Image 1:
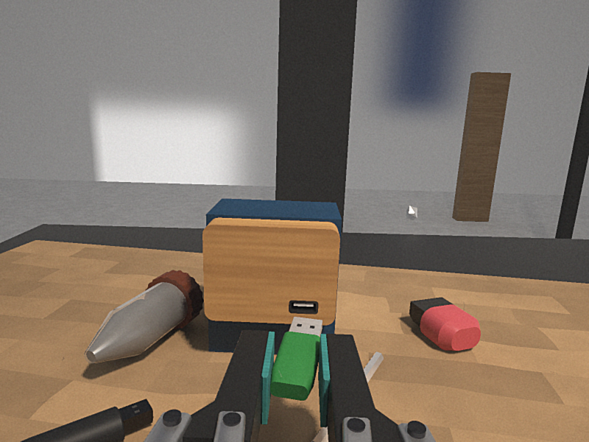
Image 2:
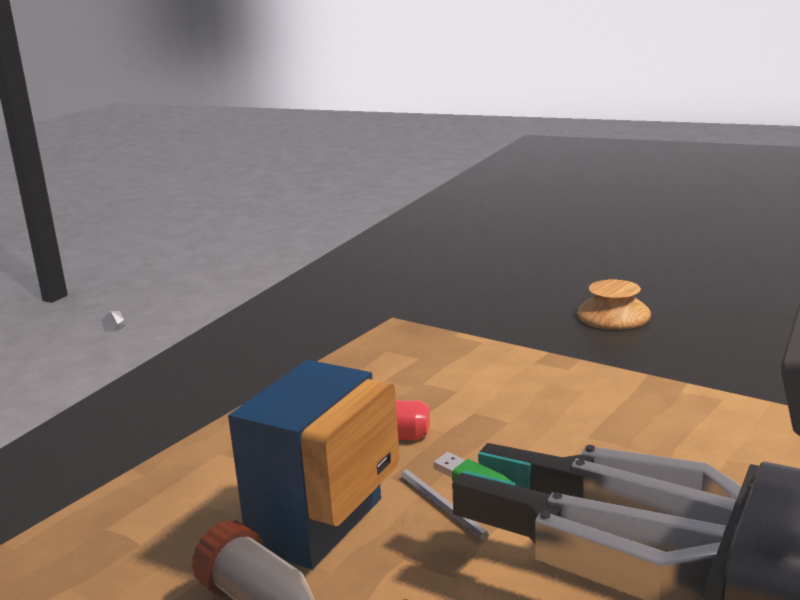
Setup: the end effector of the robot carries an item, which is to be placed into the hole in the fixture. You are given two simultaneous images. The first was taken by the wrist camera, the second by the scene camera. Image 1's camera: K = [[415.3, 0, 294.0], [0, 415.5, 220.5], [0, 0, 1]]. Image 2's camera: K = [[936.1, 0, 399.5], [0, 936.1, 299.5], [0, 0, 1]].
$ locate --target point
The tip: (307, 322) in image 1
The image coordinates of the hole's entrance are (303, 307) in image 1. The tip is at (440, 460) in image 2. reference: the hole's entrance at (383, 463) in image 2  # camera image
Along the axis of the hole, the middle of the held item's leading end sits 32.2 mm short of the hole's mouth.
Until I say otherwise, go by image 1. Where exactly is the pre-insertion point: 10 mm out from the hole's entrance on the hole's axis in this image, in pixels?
(303, 316)
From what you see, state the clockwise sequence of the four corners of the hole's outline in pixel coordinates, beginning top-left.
(291, 302), (316, 303), (315, 312), (291, 311)
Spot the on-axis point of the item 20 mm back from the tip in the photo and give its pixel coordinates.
(299, 354)
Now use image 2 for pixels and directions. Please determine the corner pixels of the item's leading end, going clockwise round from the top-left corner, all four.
(433, 461), (447, 451), (446, 458), (432, 469)
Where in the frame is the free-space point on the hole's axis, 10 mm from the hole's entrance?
(400, 467)
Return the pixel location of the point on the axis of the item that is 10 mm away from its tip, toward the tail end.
(456, 467)
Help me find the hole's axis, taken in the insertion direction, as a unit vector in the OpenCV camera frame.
[-0.87, -0.13, 0.47]
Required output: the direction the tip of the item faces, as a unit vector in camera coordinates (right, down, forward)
[-0.78, -0.30, 0.54]
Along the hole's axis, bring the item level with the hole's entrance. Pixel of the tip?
(384, 446)
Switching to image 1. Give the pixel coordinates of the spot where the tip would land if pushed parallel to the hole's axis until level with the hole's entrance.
(307, 290)
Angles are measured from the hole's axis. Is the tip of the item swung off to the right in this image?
Yes.
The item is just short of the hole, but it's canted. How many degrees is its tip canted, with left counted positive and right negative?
-10°
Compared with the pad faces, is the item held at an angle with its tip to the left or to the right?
Right
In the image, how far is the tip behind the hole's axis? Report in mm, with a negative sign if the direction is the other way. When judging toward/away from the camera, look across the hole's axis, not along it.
-8.9
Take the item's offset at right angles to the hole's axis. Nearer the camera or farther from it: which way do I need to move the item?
Farther from it.
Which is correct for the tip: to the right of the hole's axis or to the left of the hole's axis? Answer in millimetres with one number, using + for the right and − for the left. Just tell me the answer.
+2.0
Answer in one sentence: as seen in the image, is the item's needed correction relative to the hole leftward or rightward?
Its needed correction is leftward.
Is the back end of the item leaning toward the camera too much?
No
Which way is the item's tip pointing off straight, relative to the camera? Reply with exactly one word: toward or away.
toward
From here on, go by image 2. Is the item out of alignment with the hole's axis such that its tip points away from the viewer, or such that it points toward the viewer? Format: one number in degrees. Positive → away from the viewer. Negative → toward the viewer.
+4
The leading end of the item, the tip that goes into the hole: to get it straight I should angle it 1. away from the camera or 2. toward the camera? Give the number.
2
